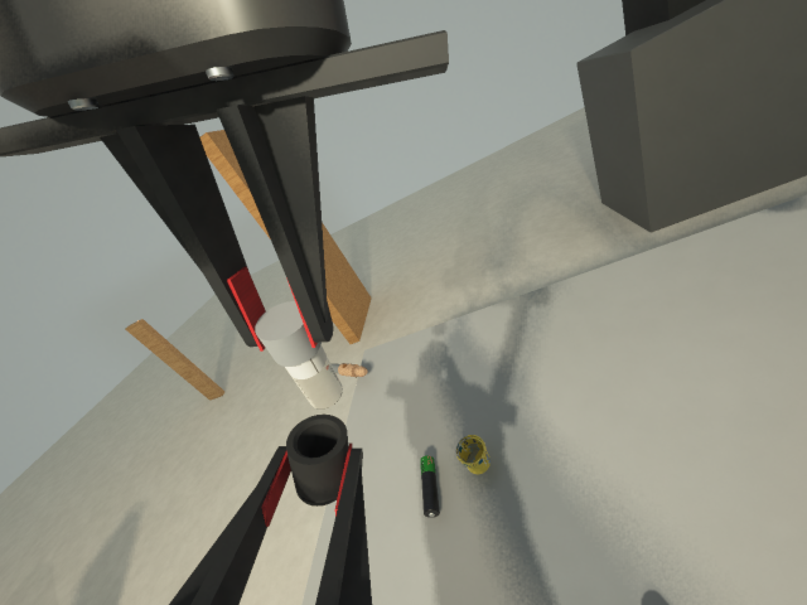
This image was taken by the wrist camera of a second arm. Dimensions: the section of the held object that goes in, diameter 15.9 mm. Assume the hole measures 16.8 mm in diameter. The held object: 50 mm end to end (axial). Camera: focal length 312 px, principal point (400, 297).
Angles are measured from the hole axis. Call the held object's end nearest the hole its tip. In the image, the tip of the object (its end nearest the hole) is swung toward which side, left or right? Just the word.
right
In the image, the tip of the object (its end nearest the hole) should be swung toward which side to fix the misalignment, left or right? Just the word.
left
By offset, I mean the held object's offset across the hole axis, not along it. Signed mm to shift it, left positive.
6.4 mm
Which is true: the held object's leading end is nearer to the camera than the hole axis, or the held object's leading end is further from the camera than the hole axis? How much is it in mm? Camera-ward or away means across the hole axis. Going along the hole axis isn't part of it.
16.5 mm further
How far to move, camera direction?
16.5 mm toward the camera.
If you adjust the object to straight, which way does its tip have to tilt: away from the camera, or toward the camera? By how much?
Toward the camera, 11.8 degrees
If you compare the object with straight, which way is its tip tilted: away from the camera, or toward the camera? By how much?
Away from the camera, 11.8 degrees
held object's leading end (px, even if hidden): (326, 394)
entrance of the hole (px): (317, 437)
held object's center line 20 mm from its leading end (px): (311, 368)
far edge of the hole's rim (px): (315, 422)
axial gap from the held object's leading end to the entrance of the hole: 7.1 mm
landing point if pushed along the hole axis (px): (328, 405)
